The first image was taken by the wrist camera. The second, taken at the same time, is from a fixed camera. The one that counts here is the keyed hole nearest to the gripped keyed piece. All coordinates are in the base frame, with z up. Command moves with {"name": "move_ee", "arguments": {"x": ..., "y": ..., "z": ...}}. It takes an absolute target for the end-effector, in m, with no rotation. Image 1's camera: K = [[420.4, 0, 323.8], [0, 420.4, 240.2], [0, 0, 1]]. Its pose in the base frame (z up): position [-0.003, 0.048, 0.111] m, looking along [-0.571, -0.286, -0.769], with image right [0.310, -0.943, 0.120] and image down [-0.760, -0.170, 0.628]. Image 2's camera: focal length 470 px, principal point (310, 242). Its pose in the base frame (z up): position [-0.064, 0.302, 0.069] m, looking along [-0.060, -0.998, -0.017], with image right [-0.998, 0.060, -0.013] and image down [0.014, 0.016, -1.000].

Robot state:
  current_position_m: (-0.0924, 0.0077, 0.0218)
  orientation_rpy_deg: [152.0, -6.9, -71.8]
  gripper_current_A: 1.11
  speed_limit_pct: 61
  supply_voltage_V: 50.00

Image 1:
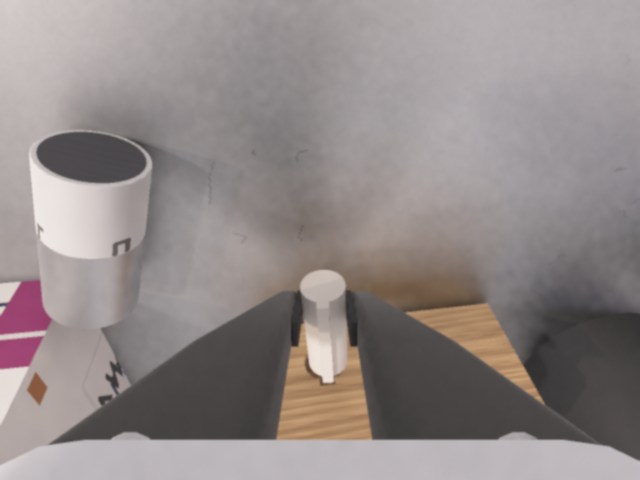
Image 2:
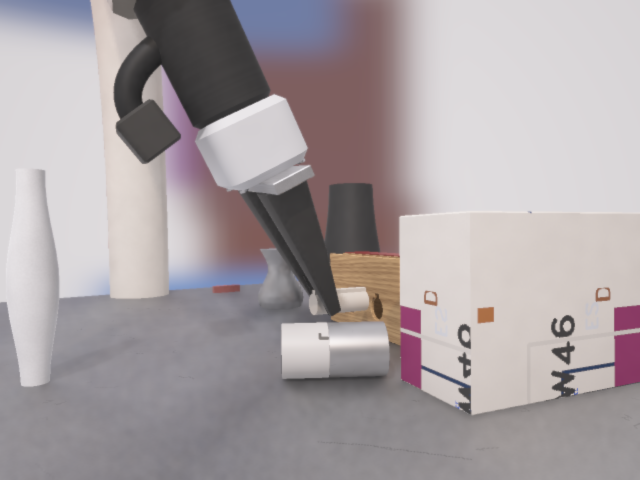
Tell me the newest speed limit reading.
61%
